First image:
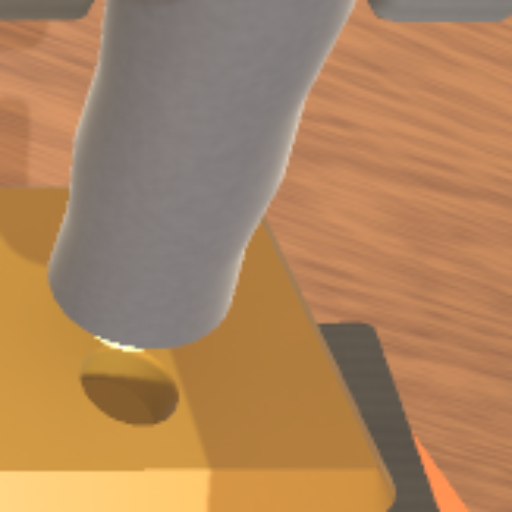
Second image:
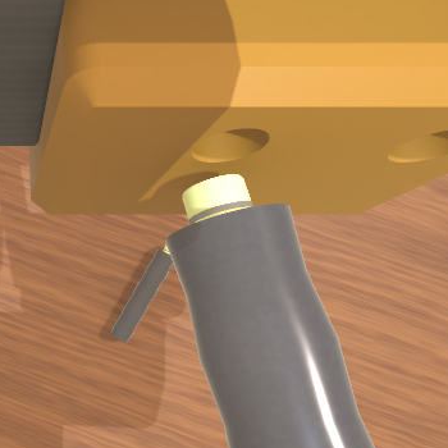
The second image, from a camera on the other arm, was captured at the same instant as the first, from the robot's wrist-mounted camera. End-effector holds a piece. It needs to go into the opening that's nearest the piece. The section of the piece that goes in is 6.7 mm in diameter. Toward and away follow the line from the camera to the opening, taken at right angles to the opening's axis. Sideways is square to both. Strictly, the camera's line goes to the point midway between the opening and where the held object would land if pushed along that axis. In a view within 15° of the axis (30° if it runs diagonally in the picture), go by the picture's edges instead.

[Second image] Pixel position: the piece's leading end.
(211, 186)
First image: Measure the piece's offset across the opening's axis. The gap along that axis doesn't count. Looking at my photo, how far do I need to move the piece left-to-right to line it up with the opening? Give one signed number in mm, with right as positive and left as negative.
+3 mm
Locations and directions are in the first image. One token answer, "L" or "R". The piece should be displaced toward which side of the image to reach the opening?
R
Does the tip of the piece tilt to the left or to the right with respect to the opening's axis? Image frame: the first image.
Right
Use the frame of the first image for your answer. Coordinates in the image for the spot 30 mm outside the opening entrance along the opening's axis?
(312, 105)
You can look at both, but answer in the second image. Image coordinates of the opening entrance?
(229, 146)
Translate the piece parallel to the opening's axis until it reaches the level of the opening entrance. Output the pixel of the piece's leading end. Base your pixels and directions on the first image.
(114, 337)
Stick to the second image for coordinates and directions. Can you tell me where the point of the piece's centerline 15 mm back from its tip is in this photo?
(252, 312)
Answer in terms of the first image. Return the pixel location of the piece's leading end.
(126, 317)
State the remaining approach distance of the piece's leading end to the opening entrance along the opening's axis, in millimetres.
3 mm
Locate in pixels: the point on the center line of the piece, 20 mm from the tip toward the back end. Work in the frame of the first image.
(180, 139)
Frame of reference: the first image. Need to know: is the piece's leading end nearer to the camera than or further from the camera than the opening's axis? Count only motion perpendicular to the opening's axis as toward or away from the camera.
Further
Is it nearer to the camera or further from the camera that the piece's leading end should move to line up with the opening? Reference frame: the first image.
Nearer
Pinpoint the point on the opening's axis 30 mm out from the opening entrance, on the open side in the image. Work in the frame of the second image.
(276, 440)
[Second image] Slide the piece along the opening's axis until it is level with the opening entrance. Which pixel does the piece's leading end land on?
(208, 165)
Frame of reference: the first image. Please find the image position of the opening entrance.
(129, 384)
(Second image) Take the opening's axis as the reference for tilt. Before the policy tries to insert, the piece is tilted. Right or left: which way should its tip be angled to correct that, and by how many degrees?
Right, 8 degrees
